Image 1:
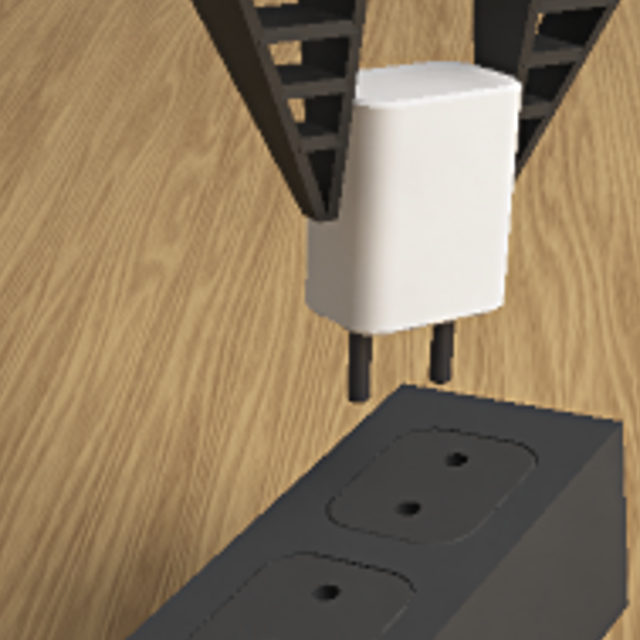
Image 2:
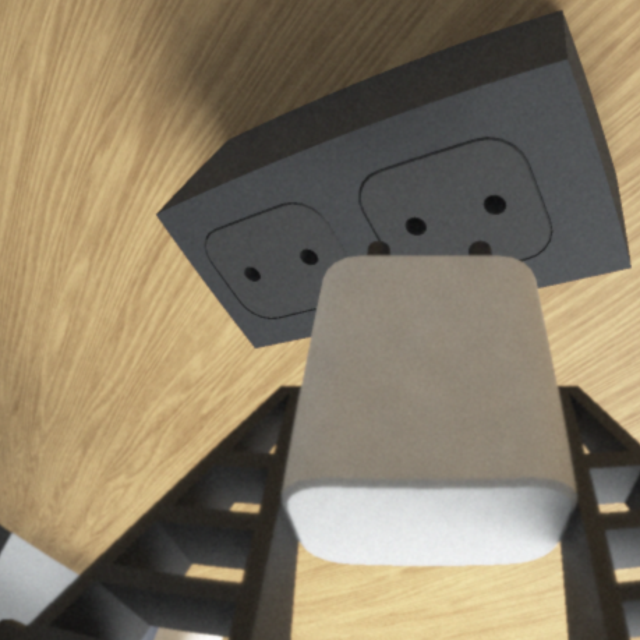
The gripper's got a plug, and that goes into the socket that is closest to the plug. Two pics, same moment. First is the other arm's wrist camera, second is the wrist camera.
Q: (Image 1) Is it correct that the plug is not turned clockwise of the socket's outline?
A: No
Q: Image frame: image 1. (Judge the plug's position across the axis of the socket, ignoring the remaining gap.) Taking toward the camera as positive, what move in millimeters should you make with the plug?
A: 2.8 mm
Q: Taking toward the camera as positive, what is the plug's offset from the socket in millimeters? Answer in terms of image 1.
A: -2.8 mm
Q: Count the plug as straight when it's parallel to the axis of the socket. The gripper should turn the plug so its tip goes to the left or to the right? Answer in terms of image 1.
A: So the tip goes to the right.
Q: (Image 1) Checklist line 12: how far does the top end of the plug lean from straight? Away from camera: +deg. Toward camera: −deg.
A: 5°
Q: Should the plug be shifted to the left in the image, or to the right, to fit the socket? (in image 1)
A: It should be shifted to the right.
